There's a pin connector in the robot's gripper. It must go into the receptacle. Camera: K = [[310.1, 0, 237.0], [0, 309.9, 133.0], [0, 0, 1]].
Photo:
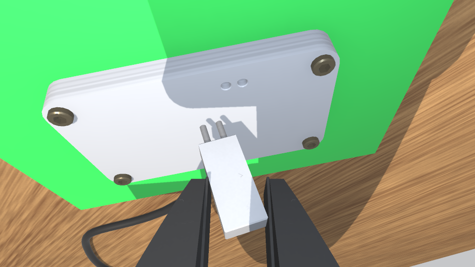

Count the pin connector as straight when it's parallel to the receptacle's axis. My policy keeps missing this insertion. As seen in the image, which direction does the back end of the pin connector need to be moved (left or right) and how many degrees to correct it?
Left, 9.1 degrees

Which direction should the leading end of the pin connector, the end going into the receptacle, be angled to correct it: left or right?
right

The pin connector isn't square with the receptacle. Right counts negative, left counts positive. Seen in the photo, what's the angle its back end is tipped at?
-9.1°

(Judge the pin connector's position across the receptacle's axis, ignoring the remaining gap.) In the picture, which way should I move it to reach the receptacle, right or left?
right

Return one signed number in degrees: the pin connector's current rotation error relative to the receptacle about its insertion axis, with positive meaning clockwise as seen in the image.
6.6

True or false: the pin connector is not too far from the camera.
False

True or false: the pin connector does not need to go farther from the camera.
True
